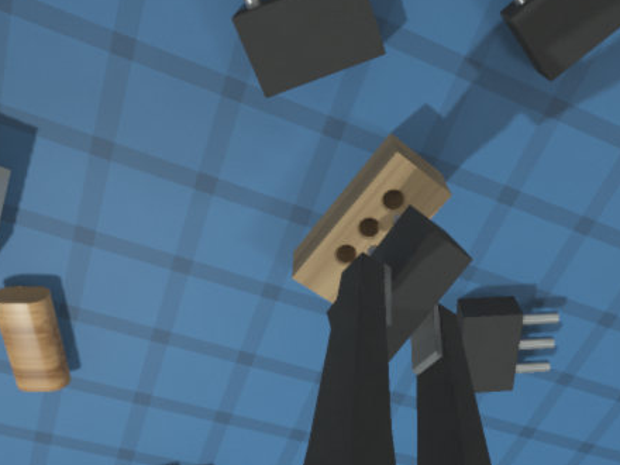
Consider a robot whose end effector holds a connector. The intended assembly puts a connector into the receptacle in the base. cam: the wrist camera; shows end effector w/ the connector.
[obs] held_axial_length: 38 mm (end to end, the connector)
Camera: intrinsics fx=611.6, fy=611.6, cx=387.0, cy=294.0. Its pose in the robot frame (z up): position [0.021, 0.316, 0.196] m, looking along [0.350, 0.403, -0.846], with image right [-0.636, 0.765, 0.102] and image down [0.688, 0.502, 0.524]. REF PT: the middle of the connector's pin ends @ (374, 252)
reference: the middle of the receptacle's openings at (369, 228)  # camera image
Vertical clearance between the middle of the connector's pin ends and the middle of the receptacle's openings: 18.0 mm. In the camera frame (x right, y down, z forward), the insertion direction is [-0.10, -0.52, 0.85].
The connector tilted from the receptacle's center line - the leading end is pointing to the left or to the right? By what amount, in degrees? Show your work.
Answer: Leading end at (374, 252)
30 mm back along its center line: (397, 291)
If it were straight, that would be at (384, 307)
The difference has a component of 14.9 px to the right
At about 3.97 px/mm, that's 14.9 / 3.97 = 3.8 mm
Its rear end leans asin(3.8 / 30) = 7° that way, so its leading end points to the left
So: Left, 7°

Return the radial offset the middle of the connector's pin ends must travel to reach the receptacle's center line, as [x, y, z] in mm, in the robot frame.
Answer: [0.7, 0.4, 0.0]

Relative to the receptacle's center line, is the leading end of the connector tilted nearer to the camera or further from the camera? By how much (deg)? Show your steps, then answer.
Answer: Leading end at (374, 252)
30 mm back along its center line: (397, 291)
If it were straight, that would be at (384, 307)
The difference has a component of 12.2 px nearer to the camera
At about 3.33 px/mm, that's 12.2 / 3.33 = 3.7 mm
Its rear end leans asin(3.7 / 30) = 7° that way, so its leading end points further from the camera
So: Further, 7°

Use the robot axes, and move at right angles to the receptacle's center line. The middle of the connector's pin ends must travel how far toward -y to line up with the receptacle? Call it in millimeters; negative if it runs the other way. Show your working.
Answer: Move to the right ≈ -0.2 mm, along [-0.74, 0.67, 0.00]
Move further from the camera ≈ 0.8 mm, along [0.67, 0.74, 0.00]
y: -0.2 × 0.67 + 0.8 × 0.74 = 0.5 mm
So: -0.5

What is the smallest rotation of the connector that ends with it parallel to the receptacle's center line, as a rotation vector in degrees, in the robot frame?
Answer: [0, 10, 0]

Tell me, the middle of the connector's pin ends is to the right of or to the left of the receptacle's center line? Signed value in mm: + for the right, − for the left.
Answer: 0.2

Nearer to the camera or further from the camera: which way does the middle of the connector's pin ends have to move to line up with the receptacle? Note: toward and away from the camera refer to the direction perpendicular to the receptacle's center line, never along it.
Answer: Further

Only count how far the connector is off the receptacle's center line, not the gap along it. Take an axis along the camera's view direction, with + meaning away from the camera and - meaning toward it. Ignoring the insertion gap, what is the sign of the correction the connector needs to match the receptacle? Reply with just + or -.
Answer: +

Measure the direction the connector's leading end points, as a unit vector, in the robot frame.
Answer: [0.17, 0.01, -0.98]

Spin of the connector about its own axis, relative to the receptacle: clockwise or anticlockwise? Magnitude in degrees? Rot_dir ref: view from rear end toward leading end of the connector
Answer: 0°

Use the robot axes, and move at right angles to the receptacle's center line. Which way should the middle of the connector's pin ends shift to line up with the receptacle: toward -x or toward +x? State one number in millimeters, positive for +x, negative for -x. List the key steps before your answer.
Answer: Move to the right ≈ -0.2 mm, along [-0.74, 0.67, 0.00]
Move further from the camera ≈ 0.8 mm, along [0.67, 0.74, 0.00]
x: -0.2 × -0.74 + 0.8 × 0.67 = 0.7 mm
So: 0.7
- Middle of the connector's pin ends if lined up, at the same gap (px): (374, 254)
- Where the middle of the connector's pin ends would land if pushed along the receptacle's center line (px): (369, 226)
